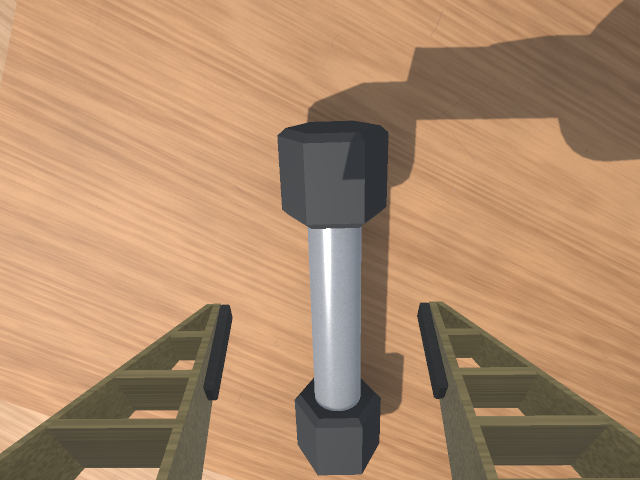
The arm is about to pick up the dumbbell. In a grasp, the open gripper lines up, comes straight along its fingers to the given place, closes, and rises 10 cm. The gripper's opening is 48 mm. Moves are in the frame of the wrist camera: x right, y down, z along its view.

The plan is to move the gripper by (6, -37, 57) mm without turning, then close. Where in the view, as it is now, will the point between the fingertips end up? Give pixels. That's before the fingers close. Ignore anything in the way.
(339, 190)

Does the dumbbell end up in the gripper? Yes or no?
No

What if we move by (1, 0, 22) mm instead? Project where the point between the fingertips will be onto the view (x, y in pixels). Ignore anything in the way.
(327, 297)

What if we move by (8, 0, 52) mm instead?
(344, 287)

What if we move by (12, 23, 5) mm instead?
(367, 389)
